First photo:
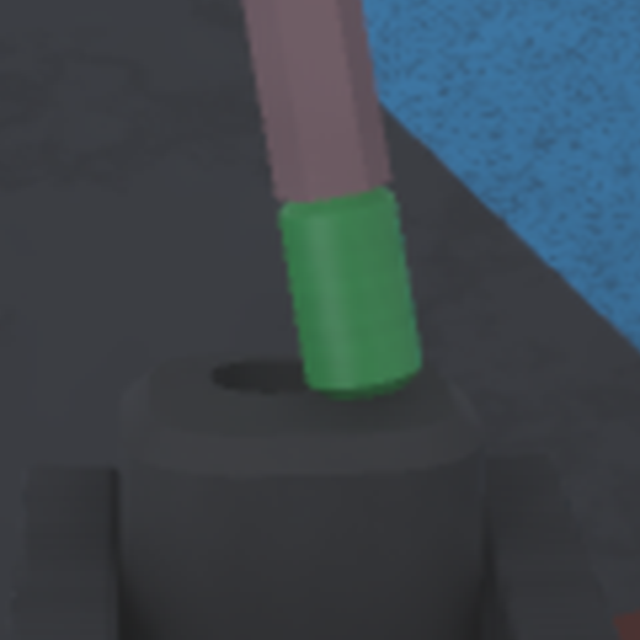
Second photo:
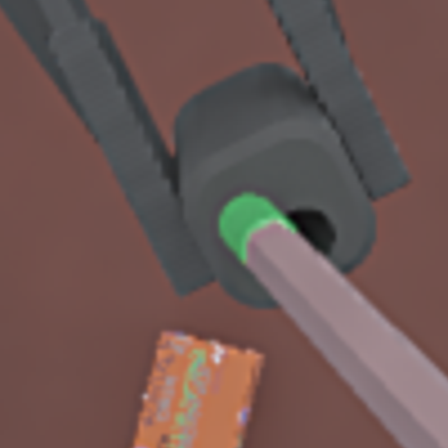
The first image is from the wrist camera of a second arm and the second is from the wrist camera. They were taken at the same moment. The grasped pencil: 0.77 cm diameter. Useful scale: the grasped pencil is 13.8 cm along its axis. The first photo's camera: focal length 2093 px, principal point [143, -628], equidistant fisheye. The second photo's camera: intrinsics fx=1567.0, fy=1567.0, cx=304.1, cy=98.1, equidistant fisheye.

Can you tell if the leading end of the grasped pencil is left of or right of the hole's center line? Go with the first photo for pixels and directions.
Right
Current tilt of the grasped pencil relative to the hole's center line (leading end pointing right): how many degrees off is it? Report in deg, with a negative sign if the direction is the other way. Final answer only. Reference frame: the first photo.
9.5
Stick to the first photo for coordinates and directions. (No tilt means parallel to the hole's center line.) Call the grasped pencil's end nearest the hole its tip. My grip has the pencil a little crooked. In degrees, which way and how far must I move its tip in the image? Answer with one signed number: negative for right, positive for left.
9.5°
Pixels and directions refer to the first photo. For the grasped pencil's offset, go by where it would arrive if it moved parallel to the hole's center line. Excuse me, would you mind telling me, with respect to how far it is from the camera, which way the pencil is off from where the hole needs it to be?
Too near the camera
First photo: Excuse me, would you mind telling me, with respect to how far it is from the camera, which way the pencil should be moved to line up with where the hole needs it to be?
Farther from the camera
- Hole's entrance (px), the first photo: [270, 376]
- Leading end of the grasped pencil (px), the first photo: [366, 386]
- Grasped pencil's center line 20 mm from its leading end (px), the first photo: [319, 100]
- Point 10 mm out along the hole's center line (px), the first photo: [270, 239]
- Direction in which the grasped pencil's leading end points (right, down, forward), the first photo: [0.16, 0.95, -0.25]
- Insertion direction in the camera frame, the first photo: [0.00, 0.98, -0.19]
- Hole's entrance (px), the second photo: [304, 237]
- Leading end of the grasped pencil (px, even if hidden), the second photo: [245, 220]
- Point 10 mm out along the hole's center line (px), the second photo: [313, 259]
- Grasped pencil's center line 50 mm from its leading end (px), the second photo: [362, 345]
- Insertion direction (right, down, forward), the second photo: [-0.11, -0.21, 0.97]
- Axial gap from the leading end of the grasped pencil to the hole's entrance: 1 mm
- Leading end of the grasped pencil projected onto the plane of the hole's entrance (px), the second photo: [245, 218]
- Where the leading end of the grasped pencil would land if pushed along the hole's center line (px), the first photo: [366, 399]
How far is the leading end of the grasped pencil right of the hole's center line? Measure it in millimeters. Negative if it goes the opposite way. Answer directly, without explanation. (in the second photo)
-7
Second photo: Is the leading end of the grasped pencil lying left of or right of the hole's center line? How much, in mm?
Left, 7 mm
